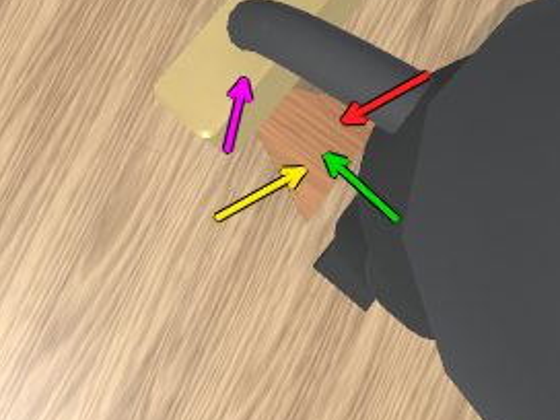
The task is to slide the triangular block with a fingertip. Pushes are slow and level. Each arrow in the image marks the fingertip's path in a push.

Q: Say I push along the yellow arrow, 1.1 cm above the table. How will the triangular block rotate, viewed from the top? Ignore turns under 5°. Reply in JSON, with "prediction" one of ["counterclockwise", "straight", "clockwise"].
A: {"prediction": "counterclockwise"}
